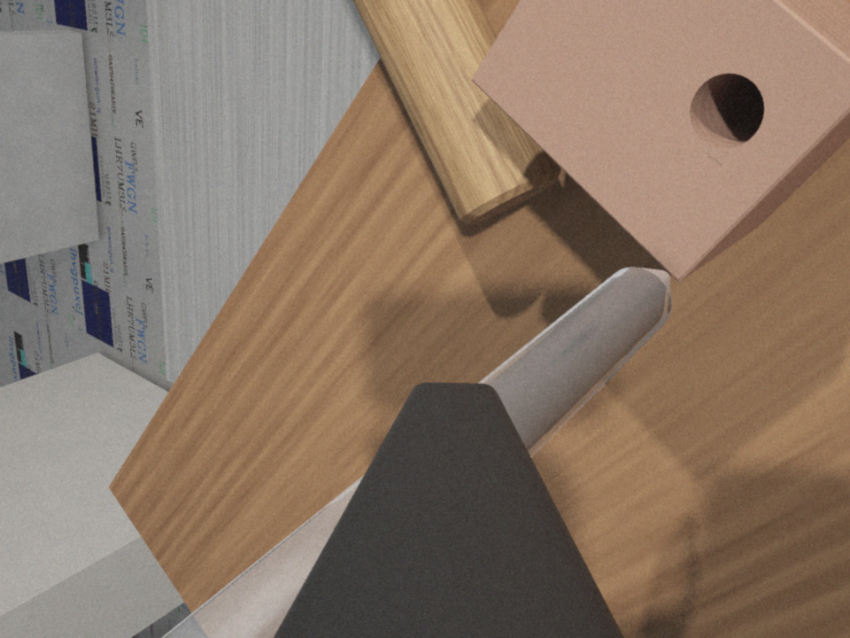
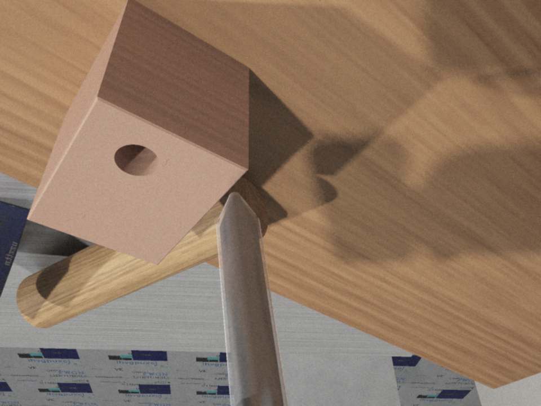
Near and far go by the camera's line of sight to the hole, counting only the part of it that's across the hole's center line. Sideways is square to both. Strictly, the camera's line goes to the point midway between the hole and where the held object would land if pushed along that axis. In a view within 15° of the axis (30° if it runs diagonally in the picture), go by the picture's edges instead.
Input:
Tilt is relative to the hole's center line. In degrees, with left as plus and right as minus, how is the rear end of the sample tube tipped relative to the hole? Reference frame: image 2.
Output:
-6°

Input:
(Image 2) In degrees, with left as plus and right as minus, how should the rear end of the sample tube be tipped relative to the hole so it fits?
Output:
+6°

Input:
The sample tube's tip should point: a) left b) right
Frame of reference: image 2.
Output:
b

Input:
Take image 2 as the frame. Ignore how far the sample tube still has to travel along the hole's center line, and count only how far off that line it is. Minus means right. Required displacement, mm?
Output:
25.5 mm

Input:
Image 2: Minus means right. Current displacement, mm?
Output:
-25.5 mm

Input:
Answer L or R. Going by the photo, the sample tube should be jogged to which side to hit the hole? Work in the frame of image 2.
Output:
L
